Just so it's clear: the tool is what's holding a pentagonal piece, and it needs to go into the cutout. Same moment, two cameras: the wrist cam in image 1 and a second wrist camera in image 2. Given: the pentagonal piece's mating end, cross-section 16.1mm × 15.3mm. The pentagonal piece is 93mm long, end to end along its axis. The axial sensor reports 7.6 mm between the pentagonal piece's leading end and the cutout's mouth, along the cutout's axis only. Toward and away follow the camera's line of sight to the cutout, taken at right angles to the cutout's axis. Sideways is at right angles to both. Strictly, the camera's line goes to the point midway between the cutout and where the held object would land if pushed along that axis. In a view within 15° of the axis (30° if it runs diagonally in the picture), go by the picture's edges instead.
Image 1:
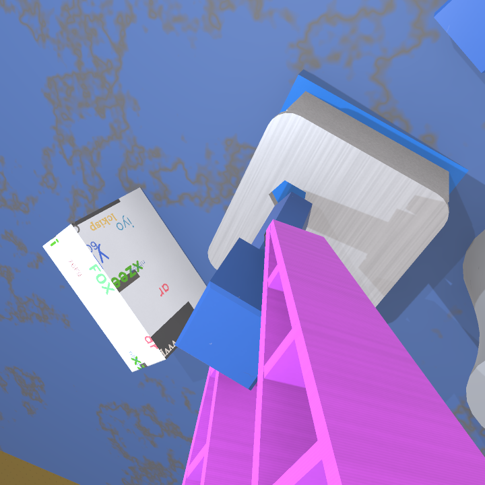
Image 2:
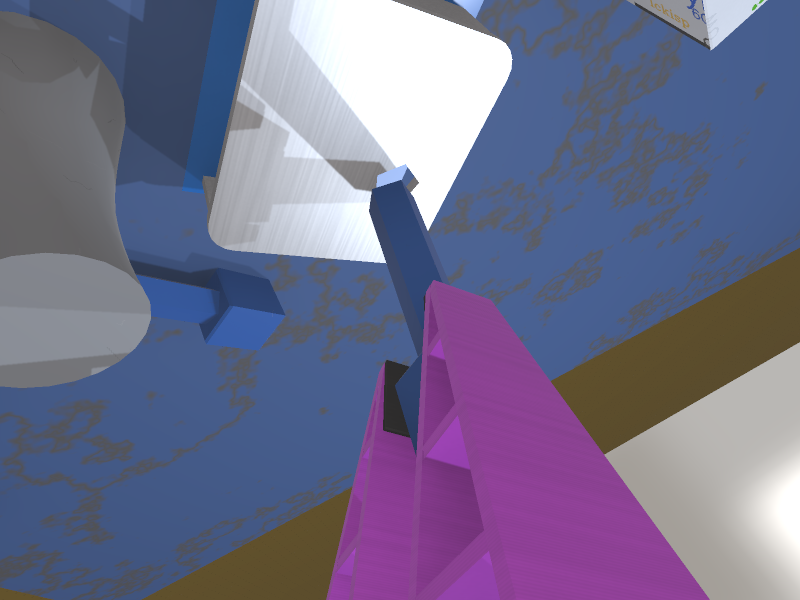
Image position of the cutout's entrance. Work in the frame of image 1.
(288, 199)

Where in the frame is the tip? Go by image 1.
(294, 210)

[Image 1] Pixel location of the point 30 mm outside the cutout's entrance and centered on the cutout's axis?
(267, 231)

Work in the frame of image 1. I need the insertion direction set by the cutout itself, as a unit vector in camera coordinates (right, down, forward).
[0.34, -0.47, 0.81]

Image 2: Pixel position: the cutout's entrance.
(395, 185)

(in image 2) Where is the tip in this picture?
(390, 199)

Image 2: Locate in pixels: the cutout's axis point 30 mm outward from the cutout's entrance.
(427, 240)

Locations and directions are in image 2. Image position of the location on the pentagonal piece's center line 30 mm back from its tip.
(415, 265)

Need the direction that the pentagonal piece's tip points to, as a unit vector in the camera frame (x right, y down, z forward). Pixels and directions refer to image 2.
[-0.26, -0.78, 0.57]

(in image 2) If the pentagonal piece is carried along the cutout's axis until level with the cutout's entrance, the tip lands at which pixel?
(382, 186)

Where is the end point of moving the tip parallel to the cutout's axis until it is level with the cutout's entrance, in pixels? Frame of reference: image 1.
(298, 203)

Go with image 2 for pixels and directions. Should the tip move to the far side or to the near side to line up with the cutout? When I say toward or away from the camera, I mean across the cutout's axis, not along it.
far side

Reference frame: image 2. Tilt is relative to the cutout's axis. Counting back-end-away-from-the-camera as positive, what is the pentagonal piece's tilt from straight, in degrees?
3.2 degrees

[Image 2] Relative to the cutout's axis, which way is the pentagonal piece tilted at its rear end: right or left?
left

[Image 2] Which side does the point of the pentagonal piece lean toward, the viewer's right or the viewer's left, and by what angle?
The viewer's right, 6.3°

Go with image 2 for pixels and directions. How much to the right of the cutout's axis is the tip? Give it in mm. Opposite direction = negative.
-3.9

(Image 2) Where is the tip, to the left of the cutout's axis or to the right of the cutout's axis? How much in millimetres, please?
left, 3.9 mm

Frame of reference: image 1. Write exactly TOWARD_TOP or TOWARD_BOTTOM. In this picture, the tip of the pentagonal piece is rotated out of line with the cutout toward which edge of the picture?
TOWARD_BOTTOM
